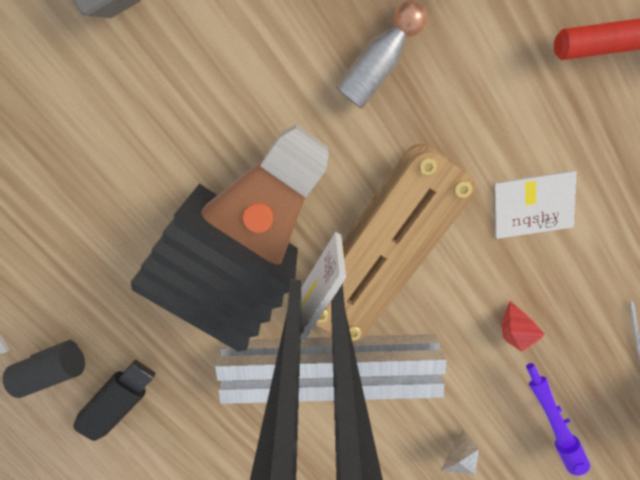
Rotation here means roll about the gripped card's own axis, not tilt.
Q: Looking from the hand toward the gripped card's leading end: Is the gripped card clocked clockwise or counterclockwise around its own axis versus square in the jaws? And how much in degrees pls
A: Clockwise, 29 degrees
